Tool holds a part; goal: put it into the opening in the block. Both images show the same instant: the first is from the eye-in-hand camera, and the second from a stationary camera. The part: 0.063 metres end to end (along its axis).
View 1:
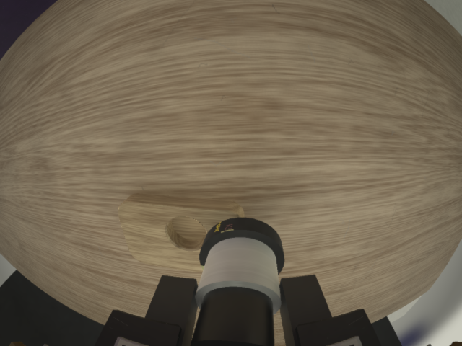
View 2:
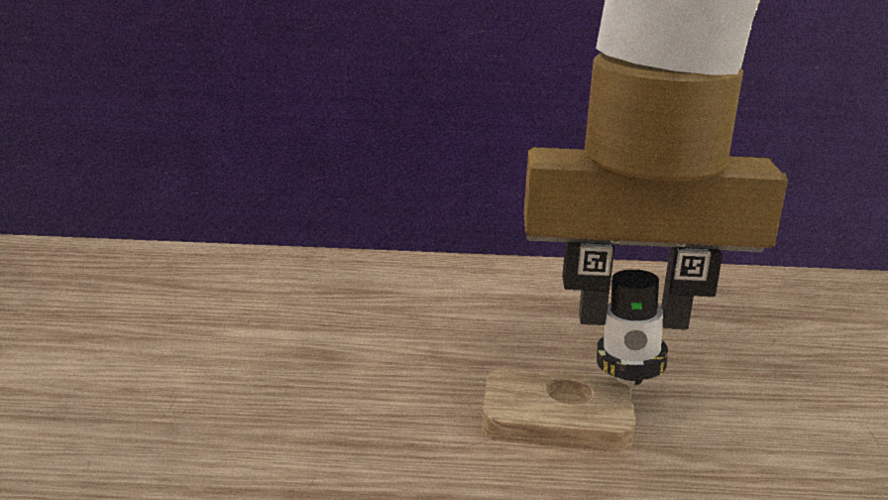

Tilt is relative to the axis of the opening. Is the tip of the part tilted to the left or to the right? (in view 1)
The tip is tilted to the right.

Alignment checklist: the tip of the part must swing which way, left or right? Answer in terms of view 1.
left

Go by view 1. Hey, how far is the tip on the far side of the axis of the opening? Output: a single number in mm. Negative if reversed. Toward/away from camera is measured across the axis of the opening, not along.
-11.9

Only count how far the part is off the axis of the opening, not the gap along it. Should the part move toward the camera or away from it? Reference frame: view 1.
away

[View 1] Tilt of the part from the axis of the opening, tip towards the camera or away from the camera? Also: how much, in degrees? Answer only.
1 deg away

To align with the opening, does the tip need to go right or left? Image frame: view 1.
Left

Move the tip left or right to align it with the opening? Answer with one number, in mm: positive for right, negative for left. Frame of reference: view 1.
-32.7

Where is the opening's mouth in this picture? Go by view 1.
(186, 234)

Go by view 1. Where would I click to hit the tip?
(243, 237)

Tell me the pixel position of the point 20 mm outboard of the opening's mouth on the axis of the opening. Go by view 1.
(177, 257)

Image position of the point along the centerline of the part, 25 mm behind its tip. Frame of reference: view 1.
(240, 271)

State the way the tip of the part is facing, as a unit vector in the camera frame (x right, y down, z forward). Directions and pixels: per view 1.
[0.10, -0.30, 0.95]

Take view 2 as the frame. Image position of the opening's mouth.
(570, 390)

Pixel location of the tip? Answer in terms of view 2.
(630, 378)

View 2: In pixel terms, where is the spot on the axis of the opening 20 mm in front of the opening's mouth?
(573, 360)

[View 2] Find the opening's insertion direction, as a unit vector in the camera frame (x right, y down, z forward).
[-0.03, 0.91, 0.42]

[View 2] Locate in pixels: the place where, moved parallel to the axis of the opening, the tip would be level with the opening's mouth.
(629, 389)

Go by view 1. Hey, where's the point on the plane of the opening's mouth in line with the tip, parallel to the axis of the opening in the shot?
(243, 229)
